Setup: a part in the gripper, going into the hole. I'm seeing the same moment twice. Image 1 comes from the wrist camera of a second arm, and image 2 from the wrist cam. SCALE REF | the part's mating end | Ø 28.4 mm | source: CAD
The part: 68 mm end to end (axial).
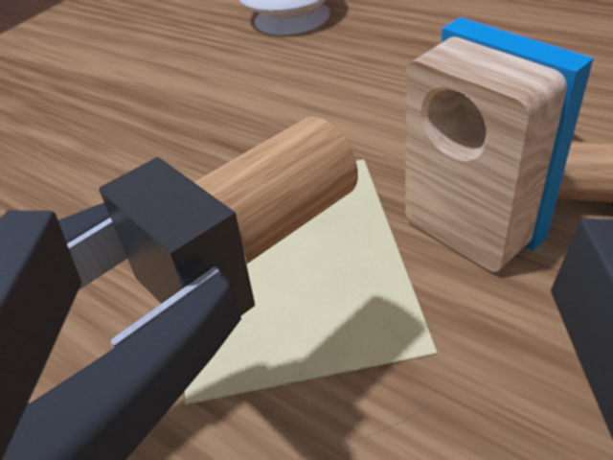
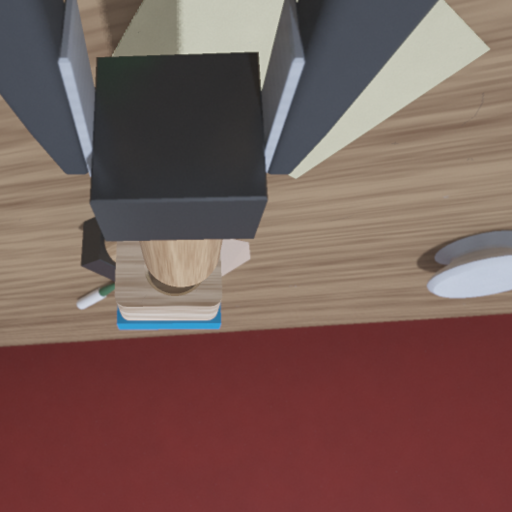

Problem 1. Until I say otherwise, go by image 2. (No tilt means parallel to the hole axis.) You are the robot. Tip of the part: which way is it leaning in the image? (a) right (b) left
a

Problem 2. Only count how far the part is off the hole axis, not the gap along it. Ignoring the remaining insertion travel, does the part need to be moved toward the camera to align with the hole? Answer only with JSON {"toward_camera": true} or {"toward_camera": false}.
{"toward_camera": false}

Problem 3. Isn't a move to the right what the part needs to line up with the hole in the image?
No

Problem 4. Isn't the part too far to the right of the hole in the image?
Yes

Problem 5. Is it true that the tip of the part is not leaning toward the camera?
Yes

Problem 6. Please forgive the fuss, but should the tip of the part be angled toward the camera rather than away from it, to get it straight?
Yes
